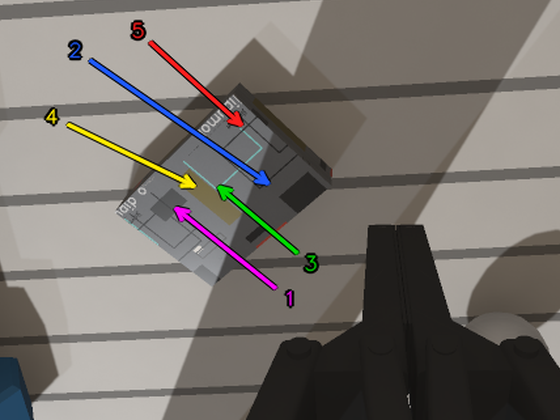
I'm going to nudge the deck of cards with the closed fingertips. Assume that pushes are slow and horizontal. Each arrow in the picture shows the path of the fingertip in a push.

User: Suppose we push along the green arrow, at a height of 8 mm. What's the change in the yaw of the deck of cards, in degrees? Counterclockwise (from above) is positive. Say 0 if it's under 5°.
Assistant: 0
